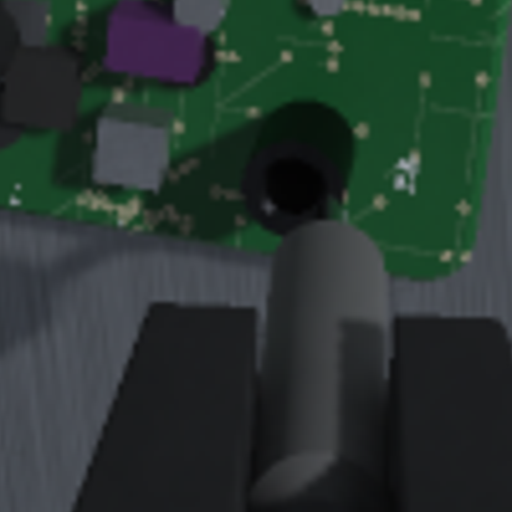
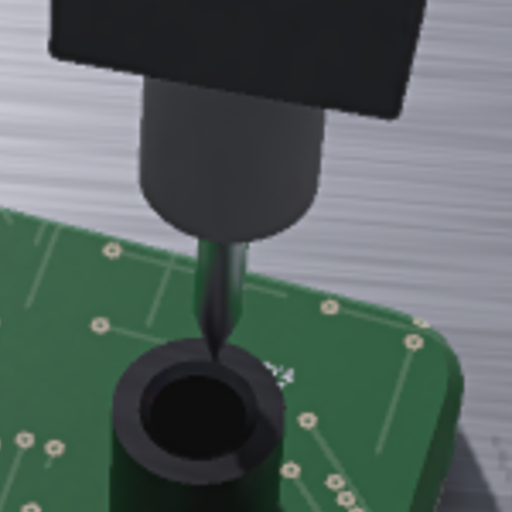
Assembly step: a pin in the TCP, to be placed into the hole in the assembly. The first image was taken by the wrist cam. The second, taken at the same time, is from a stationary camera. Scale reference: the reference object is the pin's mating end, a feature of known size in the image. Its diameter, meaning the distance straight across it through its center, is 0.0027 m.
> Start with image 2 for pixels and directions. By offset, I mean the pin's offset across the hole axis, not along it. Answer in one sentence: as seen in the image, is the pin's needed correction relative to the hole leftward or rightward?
Its needed correction is leftward.
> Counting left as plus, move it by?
0.6 mm
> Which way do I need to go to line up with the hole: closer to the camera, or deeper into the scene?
Closer to the camera.
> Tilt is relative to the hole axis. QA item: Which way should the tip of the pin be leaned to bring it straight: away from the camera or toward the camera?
The tip should be leaned 6° away from the camera.
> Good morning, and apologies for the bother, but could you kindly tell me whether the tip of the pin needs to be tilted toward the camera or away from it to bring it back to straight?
Away
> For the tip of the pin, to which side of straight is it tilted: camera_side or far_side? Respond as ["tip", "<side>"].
["tip", "camera_side"]
